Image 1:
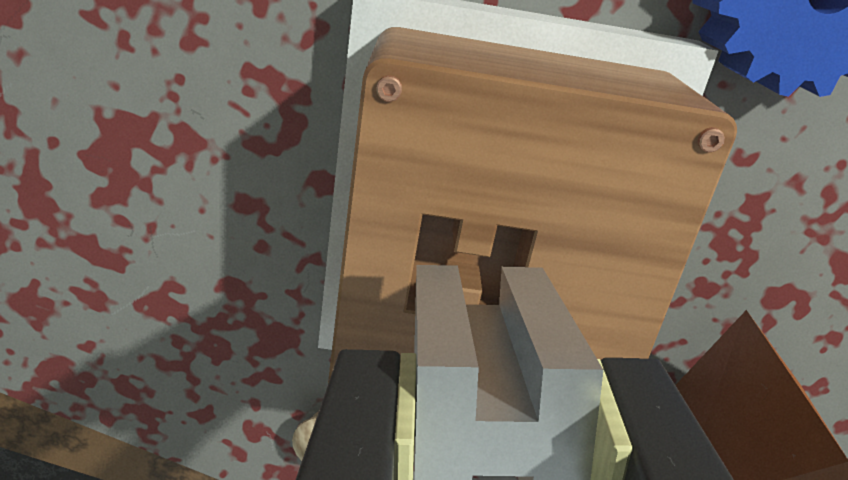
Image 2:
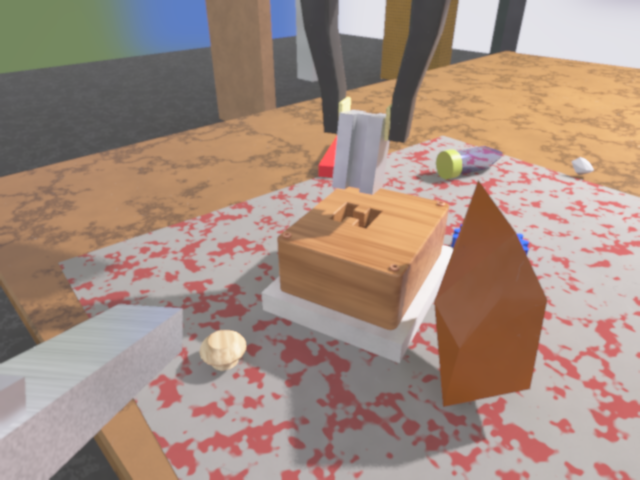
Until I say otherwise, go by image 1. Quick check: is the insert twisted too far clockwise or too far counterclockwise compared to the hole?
counterclockwise

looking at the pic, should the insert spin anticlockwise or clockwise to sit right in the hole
clockwise

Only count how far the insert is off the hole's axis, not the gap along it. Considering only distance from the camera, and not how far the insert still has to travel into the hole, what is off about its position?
It is too far from the camera

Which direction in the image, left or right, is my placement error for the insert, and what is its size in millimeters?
Right, 1 mm

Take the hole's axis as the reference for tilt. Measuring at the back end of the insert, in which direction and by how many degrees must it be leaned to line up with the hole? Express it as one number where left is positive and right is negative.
+3°

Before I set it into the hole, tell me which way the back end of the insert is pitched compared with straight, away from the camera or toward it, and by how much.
Toward the camera by 11°

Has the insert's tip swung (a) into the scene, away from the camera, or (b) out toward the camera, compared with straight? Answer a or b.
a
